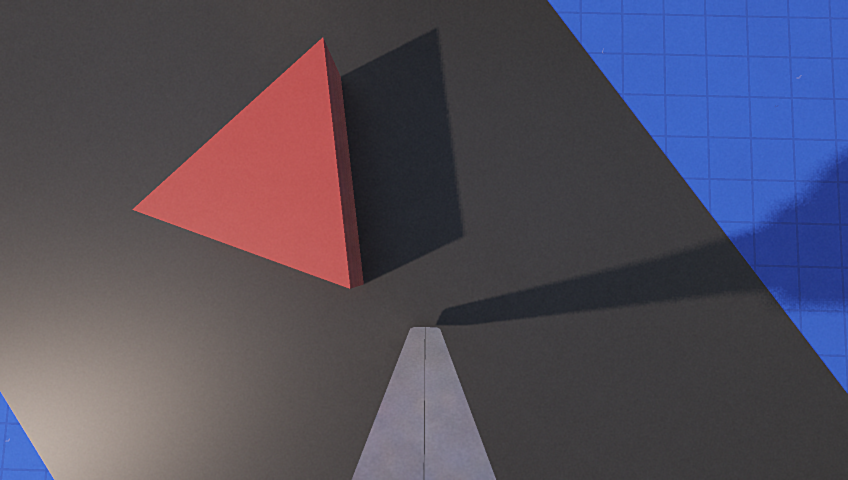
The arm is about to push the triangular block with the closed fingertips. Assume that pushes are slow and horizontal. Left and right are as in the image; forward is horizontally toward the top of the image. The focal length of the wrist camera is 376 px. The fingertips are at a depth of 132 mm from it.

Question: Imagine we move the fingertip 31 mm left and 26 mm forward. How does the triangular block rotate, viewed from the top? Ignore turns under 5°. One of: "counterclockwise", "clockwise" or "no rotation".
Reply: clockwise

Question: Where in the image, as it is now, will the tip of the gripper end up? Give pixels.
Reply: (337, 257)
